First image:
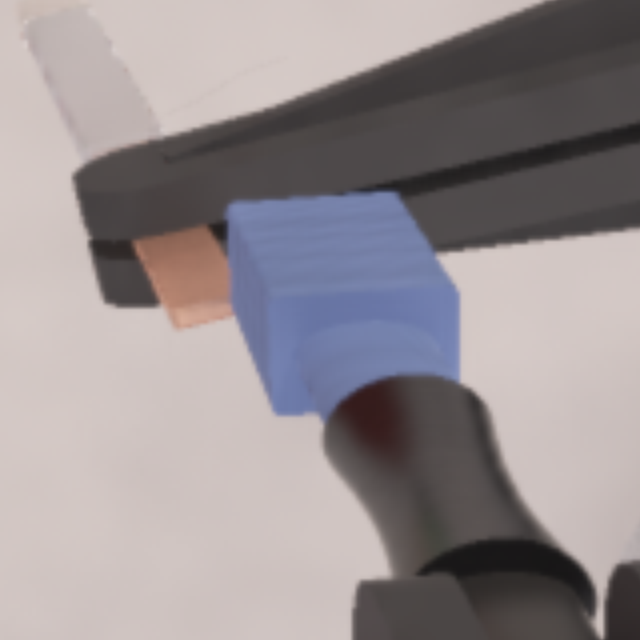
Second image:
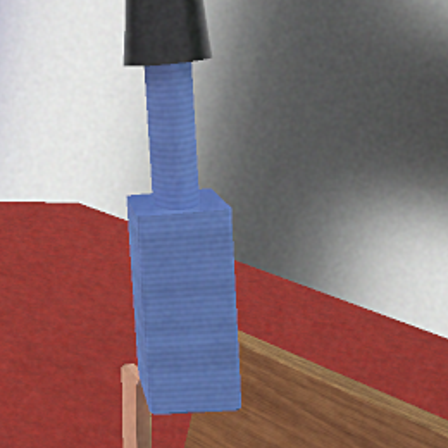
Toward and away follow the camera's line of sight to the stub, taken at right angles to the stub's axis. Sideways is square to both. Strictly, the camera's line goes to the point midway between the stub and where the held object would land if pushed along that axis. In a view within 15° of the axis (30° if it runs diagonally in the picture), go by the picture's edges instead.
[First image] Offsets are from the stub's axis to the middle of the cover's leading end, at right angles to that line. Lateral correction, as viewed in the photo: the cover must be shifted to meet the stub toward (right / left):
Left
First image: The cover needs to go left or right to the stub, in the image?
Left
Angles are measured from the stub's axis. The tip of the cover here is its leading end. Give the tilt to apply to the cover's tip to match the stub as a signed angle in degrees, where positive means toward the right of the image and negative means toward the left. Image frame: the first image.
-3°
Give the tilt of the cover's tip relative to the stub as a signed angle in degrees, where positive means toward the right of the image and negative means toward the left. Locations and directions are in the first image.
+3°
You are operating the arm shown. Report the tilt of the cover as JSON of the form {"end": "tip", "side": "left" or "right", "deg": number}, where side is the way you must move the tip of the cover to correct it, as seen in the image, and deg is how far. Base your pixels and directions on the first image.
{"end": "tip", "side": "left", "deg": 3}
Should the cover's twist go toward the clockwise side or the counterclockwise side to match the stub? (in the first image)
counterclockwise
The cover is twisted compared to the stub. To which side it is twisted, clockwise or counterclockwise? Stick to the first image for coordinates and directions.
Clockwise
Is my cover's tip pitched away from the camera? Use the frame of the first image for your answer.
No.
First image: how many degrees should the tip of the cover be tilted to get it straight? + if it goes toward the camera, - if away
-2°
